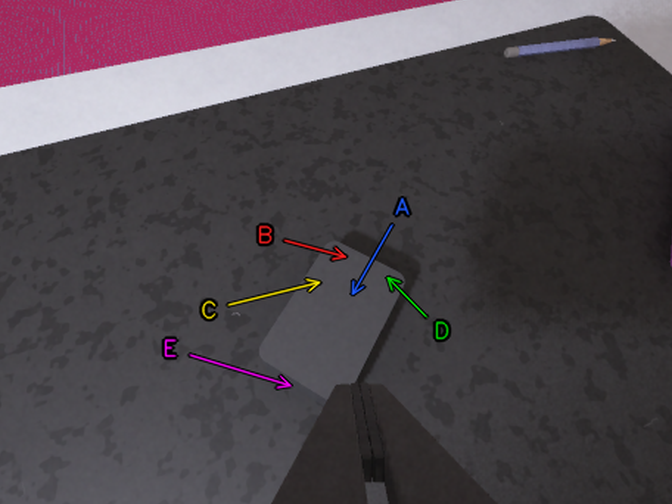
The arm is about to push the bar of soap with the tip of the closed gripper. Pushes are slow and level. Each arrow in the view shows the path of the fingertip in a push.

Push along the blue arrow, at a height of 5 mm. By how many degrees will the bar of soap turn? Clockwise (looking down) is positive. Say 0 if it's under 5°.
0
